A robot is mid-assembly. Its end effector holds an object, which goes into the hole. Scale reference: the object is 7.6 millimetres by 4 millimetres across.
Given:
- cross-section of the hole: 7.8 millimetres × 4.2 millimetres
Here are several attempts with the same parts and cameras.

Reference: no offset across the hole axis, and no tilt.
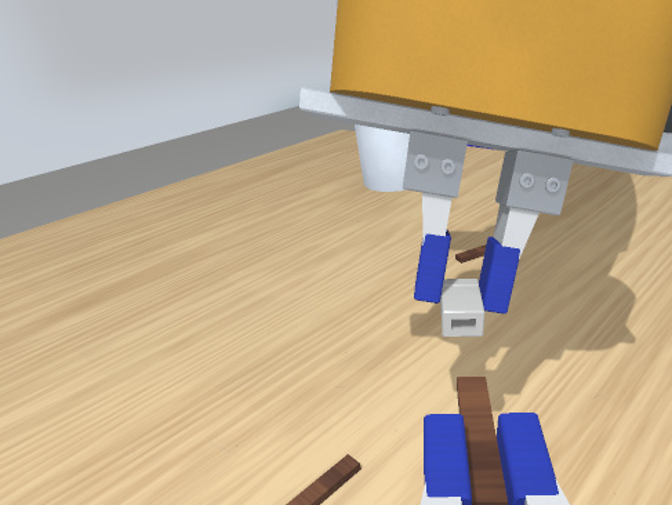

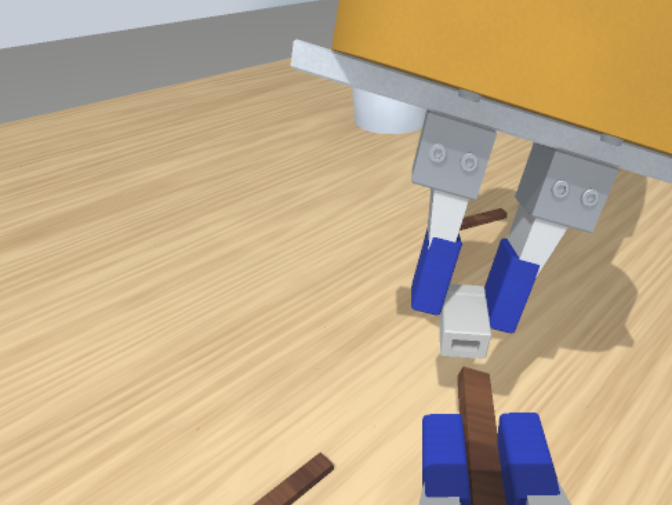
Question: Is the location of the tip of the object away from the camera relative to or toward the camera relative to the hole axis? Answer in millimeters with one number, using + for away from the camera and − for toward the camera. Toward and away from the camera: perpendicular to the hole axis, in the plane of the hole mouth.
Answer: +1.4

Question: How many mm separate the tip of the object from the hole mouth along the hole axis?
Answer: 10.0 mm

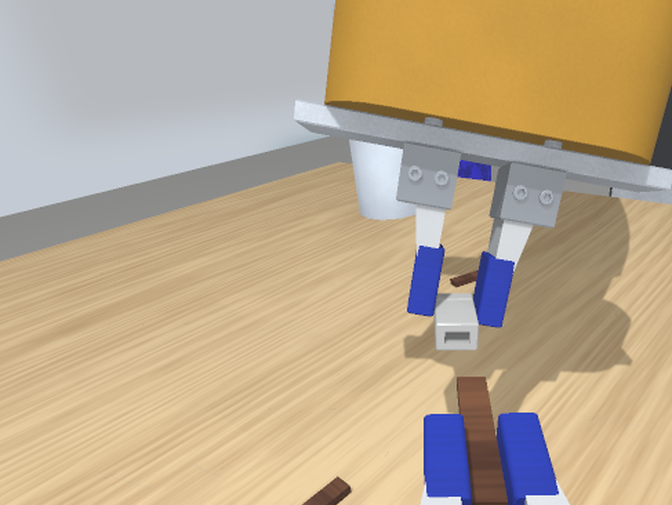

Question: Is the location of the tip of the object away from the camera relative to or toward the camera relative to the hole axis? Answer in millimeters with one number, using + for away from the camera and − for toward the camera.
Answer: +0.4

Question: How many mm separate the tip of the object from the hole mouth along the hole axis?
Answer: 24.0 mm

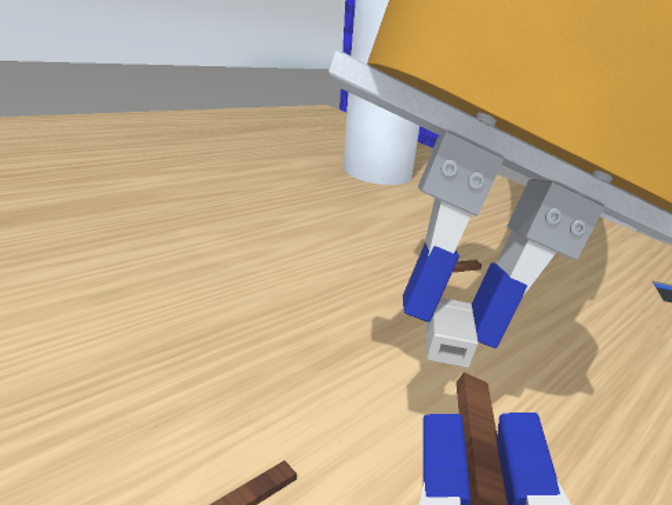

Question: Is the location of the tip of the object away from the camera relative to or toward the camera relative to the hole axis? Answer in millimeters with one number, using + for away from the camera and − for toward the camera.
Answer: +0.9

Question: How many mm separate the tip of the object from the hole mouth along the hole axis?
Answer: 13.6 mm
